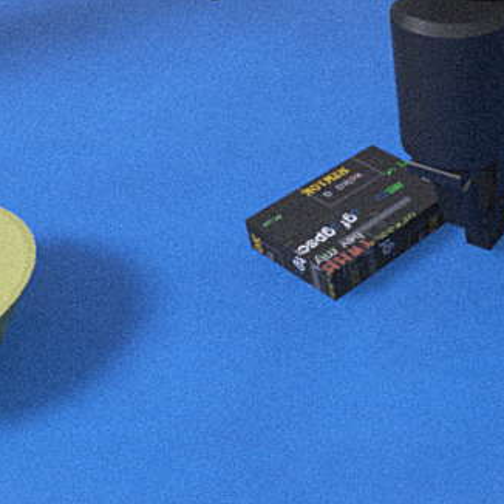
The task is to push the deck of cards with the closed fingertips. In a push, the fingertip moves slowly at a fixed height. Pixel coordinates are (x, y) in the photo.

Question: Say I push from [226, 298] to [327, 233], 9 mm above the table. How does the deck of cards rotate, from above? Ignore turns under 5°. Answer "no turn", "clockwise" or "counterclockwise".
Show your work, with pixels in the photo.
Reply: In the photo, it goes mostly right.
The center of mass is at [355, 217].
The push's line passes through the center of mass.
Pushing right, through the center of mass, slides it with almost no turn.
Answer: no turn
